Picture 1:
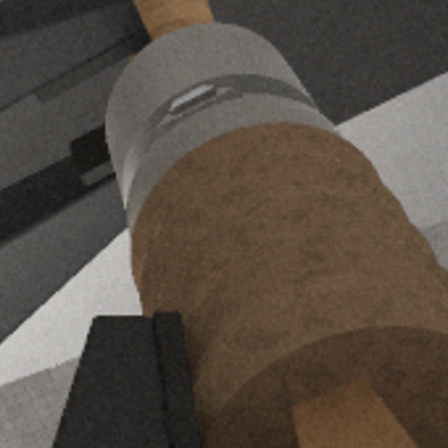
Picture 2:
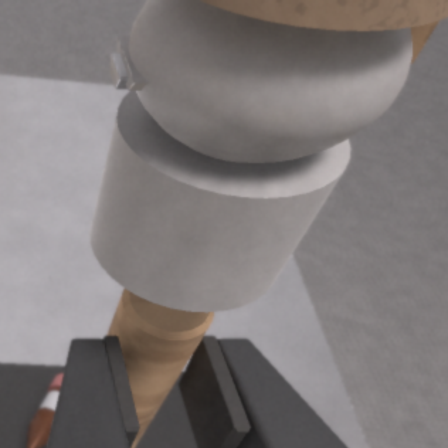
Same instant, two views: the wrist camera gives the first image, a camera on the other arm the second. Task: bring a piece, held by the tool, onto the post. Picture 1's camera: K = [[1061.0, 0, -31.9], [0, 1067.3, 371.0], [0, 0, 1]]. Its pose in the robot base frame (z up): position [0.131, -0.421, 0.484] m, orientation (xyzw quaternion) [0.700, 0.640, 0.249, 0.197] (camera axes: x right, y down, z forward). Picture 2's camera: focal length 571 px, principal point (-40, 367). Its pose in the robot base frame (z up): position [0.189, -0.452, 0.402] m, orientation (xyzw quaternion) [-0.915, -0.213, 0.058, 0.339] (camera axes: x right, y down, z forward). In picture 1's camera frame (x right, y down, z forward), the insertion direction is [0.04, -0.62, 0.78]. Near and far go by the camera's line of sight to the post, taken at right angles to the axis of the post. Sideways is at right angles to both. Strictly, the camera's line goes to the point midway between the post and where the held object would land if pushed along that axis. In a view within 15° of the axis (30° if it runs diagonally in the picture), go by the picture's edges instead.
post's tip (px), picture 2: (169, 299)
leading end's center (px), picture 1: (199, 116)
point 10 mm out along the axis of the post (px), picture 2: (192, 253)
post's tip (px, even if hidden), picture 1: (187, 94)

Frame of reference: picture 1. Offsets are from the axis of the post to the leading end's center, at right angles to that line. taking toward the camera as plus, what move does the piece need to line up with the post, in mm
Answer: -1.6 mm

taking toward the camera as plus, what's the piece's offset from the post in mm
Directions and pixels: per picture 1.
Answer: +1.6 mm
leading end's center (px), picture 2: (181, 244)
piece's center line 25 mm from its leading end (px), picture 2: (258, 56)
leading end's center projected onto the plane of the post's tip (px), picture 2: (158, 295)
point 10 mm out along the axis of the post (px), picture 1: (197, 126)
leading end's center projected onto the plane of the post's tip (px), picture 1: (189, 83)
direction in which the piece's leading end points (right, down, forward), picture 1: [-0.01, -0.60, 0.80]
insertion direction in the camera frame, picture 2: [0.00, 0.54, 0.84]

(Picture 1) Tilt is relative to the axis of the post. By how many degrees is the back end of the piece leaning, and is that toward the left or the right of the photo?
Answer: 3°, toward the right.

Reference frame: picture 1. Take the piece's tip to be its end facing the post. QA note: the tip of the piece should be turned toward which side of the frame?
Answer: Right
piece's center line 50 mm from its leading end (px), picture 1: (298, 330)

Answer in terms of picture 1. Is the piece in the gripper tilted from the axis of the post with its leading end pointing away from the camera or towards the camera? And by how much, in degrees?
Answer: away, 1°
